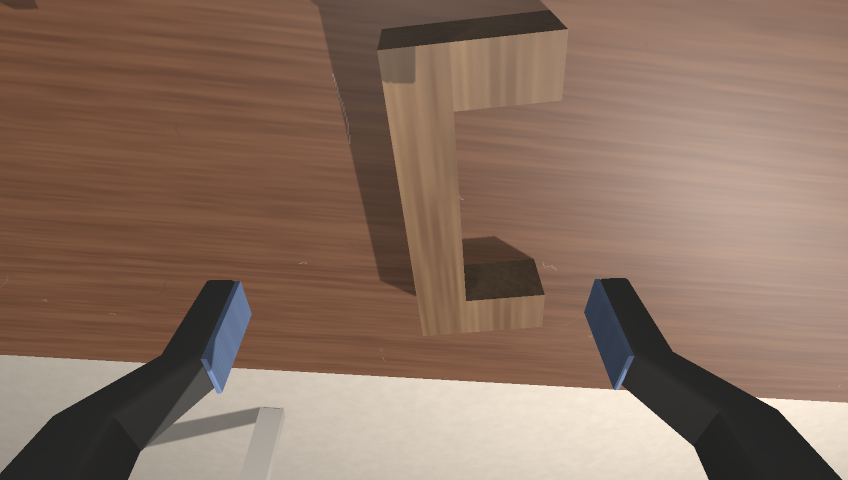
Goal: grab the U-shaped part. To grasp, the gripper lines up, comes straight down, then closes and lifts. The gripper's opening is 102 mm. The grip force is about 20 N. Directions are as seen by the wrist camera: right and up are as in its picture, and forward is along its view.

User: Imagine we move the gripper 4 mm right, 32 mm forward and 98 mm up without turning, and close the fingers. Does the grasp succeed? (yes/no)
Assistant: no
